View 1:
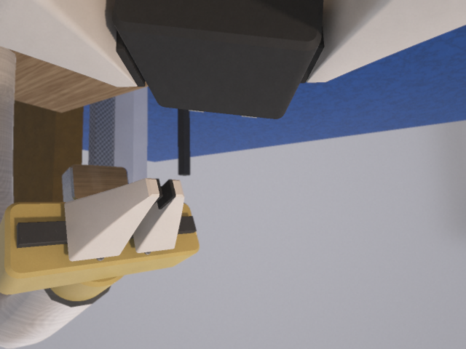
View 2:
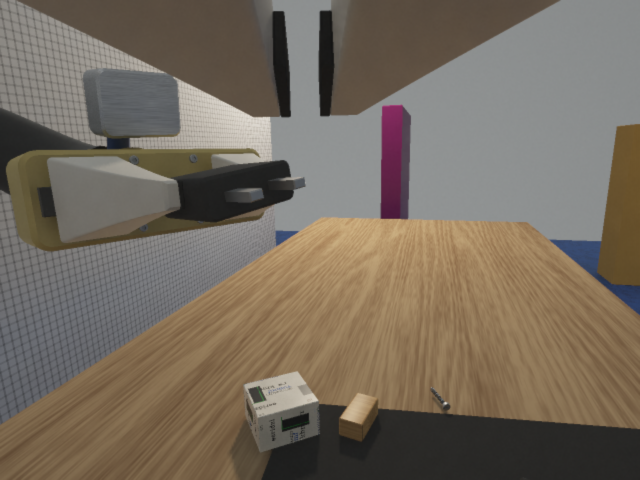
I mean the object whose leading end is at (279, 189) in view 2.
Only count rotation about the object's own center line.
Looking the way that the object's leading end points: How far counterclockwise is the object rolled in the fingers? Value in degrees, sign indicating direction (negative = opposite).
-8
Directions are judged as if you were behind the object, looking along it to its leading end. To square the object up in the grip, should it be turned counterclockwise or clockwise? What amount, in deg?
Counterclockwise, 8°
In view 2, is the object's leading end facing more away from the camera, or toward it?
Toward
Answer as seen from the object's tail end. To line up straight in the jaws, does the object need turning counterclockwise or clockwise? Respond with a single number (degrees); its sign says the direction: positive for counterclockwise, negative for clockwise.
8
